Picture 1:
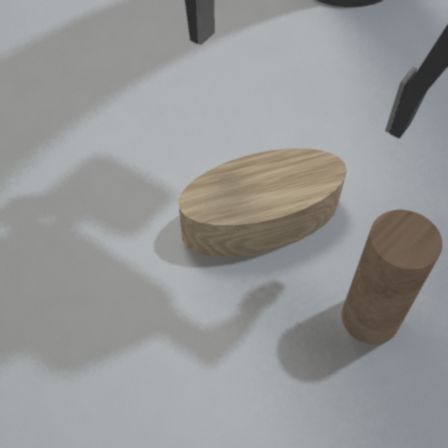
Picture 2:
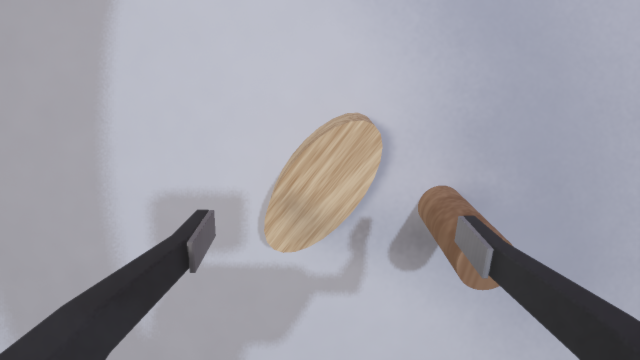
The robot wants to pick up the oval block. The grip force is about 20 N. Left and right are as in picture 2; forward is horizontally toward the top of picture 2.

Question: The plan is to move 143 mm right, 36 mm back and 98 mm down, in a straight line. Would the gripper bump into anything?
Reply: Yes

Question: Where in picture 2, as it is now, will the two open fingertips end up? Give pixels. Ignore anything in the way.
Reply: [467, 208] and [607, 212]

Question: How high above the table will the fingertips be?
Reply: 3 mm

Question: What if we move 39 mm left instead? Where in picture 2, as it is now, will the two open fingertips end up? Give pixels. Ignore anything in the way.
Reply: [117, 223] and [359, 228]

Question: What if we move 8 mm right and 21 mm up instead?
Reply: [223, 248] and [499, 254]

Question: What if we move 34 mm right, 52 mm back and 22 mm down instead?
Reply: [303, 299] and [496, 303]

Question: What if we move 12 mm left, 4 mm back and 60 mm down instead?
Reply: [222, 183] and [396, 188]
